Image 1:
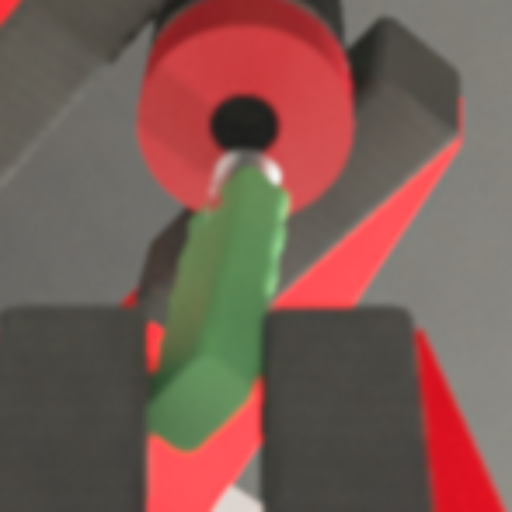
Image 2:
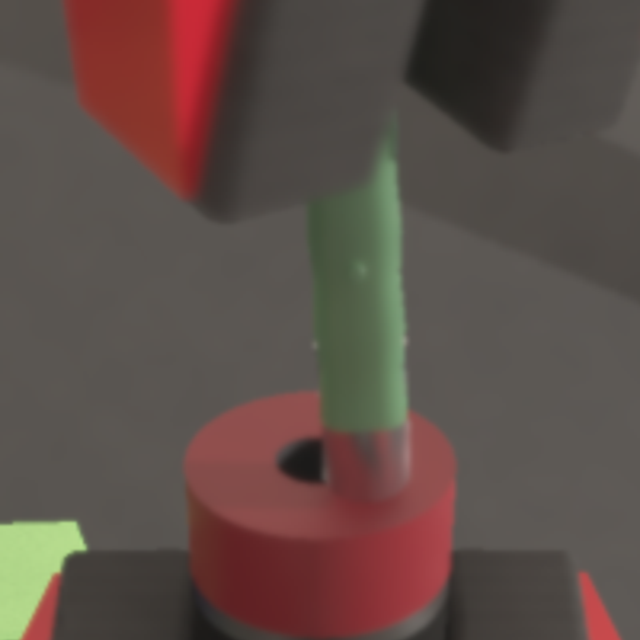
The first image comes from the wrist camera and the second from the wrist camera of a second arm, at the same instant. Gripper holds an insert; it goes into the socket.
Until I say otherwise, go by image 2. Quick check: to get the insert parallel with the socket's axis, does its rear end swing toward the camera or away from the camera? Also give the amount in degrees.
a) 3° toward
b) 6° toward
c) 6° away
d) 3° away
d

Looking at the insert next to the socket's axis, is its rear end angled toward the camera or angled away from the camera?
toward

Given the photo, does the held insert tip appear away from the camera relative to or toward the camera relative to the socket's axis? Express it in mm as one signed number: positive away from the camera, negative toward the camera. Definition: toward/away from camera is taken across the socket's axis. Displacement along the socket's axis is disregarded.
-3
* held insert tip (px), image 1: (247, 177)
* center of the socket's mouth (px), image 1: (244, 126)
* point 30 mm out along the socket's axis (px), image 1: (232, 364)
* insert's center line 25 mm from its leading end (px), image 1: (203, 375)
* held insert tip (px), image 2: (367, 478)
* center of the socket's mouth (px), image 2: (320, 459)
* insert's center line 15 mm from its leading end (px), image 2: (353, 222)
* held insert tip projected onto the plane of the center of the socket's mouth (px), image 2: (366, 487)
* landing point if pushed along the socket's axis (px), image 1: (247, 174)

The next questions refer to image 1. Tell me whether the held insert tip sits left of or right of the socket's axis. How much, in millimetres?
0 mm

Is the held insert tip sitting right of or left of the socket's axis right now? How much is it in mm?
0 mm

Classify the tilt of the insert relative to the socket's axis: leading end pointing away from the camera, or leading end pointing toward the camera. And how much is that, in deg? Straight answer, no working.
0°
